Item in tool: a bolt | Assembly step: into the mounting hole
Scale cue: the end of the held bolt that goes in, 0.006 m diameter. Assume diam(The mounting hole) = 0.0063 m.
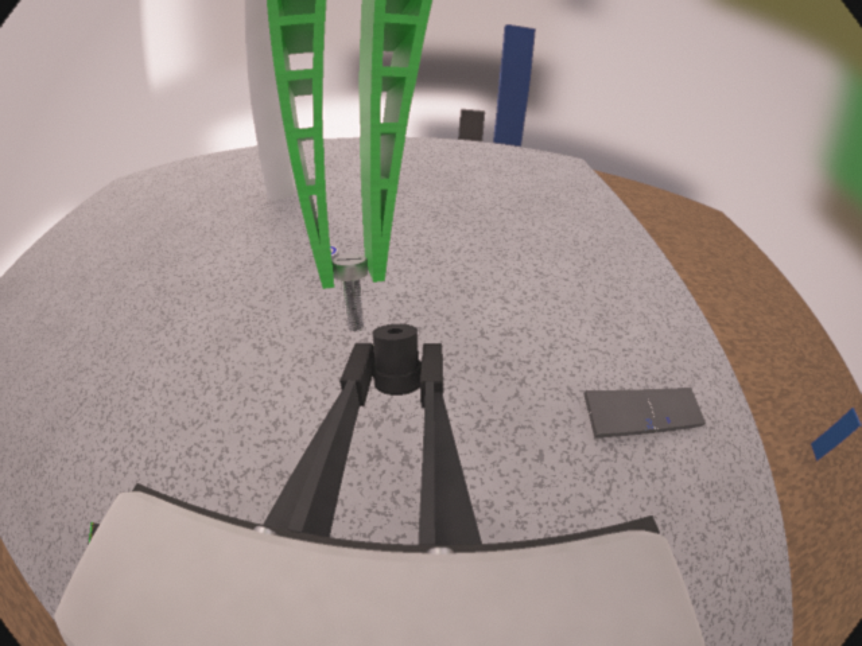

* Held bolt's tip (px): (356, 327)
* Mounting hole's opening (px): (394, 331)
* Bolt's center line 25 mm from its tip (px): (349, 259)
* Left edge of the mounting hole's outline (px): (387, 331)
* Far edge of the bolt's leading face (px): (356, 323)
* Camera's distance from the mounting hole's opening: 13.0 cm
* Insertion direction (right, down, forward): [0.02, 0.94, 0.33]
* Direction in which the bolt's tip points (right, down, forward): [-0.02, 0.86, 0.51]
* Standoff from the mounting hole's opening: 8.1 mm
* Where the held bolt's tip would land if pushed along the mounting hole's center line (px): (358, 349)
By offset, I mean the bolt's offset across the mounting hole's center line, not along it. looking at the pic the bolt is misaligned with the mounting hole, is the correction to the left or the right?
to the right
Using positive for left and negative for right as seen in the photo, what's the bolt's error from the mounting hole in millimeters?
+14.4 mm
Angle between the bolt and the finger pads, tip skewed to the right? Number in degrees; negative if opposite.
0.0
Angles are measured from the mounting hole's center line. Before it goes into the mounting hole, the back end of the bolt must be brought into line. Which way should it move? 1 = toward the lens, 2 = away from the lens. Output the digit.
2
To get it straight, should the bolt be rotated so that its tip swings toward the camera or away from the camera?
Toward the camera
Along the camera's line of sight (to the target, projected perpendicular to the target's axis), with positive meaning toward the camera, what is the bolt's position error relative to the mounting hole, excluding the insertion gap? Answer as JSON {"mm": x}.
{"mm": 15.3}
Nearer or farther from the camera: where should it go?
farther
